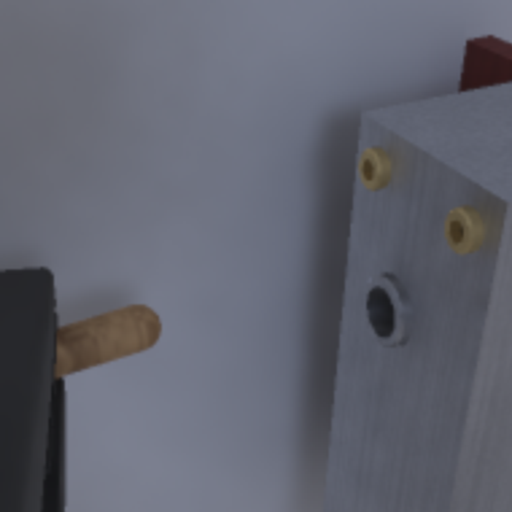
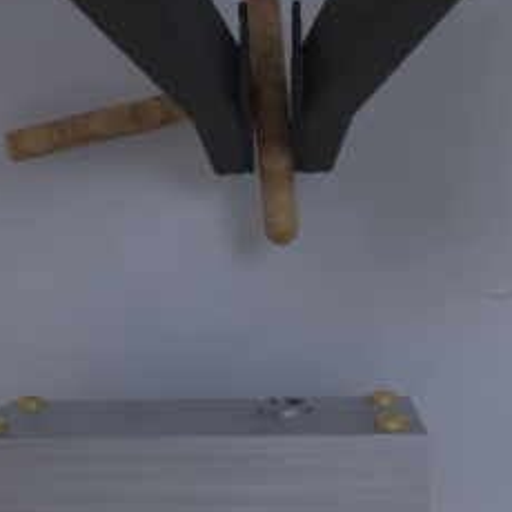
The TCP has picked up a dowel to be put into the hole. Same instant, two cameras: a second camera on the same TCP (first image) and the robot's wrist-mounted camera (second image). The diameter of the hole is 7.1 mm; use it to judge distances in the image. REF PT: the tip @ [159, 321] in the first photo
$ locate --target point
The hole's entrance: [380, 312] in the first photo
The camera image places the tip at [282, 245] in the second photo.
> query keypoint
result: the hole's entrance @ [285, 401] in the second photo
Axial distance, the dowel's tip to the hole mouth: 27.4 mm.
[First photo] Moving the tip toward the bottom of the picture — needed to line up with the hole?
Yes

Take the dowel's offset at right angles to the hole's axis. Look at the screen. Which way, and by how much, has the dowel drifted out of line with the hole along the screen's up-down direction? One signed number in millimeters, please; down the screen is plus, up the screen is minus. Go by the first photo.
-5.5 mm

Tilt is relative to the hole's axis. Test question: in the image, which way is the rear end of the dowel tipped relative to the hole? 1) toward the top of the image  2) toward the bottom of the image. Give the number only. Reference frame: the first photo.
2

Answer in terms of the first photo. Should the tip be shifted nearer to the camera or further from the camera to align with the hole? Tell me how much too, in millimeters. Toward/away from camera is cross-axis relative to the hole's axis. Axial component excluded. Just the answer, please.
8.5 mm nearer

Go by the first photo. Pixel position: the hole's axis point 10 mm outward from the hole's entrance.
[311, 328]

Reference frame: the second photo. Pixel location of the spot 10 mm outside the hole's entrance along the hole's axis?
[283, 345]

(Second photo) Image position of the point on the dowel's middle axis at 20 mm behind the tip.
[273, 137]

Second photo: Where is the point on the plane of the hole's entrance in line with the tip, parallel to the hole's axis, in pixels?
[286, 391]

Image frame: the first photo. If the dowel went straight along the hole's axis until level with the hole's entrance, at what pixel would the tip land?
[342, 279]

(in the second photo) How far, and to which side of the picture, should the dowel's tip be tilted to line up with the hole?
3.5° to the left

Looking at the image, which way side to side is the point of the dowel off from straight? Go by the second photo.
Right

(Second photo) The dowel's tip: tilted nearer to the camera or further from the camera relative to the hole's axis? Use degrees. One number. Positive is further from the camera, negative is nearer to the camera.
+2.5

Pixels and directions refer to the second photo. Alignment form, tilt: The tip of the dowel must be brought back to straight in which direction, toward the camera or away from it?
The tip must be brought back 2.5° toward the camera.
